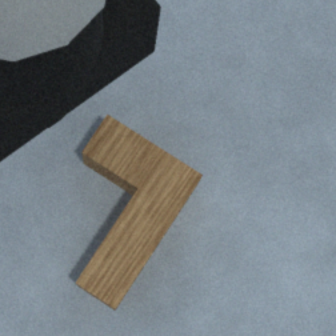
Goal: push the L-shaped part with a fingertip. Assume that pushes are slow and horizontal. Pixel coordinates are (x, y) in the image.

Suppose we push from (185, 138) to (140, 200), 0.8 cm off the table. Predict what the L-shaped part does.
It slides along with almost no turn.

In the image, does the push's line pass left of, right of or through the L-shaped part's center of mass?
Through it

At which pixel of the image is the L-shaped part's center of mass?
(133, 209)
